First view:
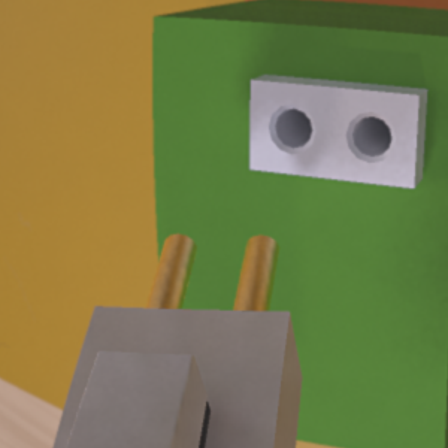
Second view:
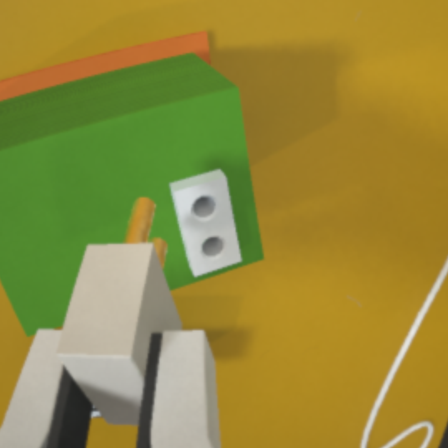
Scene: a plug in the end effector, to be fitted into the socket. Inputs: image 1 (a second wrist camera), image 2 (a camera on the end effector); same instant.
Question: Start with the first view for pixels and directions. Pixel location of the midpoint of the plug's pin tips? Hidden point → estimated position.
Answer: x=221, y=246

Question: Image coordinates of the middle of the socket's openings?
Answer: x=330, y=133

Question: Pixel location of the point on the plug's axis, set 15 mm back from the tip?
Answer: x=202, y=329

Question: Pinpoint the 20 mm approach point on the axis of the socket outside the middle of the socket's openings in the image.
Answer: x=278, y=167

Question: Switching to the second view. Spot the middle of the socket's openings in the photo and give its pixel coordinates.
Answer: x=209, y=228

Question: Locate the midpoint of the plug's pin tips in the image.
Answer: x=151, y=225

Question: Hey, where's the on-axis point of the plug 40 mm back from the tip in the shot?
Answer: x=118, y=389

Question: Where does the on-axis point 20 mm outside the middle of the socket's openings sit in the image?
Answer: x=234, y=269

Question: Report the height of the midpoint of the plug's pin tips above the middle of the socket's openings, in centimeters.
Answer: 1.16 cm

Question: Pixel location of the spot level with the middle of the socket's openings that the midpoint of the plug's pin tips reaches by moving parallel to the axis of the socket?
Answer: x=142, y=203

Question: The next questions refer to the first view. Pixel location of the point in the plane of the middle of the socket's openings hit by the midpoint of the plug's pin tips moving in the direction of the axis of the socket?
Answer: x=253, y=221

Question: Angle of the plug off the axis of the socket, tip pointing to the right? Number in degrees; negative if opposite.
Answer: -10

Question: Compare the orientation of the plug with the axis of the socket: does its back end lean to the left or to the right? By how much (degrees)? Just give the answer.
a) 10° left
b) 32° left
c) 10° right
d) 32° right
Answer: c

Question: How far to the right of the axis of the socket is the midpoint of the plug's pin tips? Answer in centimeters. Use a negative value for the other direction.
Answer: -1.35

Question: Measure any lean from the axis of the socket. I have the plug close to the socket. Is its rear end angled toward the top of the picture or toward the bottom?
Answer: Bottom

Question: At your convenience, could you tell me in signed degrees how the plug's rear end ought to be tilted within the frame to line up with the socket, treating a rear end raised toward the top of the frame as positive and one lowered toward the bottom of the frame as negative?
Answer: +25°

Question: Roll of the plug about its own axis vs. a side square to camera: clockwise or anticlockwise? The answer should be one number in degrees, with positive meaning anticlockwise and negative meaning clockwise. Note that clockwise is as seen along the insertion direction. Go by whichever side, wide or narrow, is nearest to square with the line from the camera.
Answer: +19

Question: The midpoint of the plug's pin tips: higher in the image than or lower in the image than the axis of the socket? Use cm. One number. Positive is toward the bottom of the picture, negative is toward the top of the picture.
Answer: +1.37
